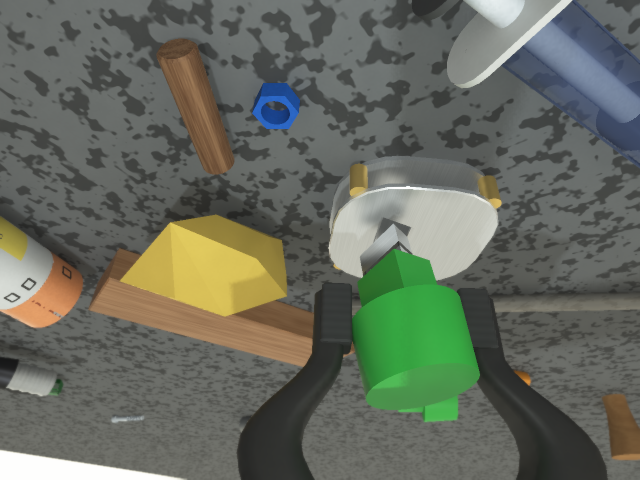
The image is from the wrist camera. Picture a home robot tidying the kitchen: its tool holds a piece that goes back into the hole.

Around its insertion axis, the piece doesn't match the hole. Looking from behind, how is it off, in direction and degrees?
Clockwise by 26°
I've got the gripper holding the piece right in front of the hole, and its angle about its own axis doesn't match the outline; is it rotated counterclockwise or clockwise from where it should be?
It's rotated 26° clockwise from where it should be.
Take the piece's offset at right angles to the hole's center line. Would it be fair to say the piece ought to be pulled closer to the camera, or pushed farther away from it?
pushed
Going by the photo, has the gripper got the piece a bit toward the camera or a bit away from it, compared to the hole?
A bit toward the camera, 5.0 mm.
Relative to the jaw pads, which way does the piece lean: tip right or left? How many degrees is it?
8° left
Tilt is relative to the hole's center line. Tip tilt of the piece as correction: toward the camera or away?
As correction, the tip should be tilted 3° toward the camera.
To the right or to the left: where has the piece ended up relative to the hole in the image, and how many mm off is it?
To the left, 1.8 mm
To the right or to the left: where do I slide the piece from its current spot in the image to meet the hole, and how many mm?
To the right, 1.8 mm
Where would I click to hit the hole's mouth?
(391, 239)
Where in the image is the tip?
(385, 243)
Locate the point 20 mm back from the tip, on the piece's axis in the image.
(400, 302)
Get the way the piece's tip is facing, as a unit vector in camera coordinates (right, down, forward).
[-0.10, -0.77, 0.63]
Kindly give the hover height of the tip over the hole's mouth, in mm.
4.7
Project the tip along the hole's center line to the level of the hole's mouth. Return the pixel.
(385, 229)
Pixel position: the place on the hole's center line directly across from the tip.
(392, 252)
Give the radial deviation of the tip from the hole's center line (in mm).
5.3
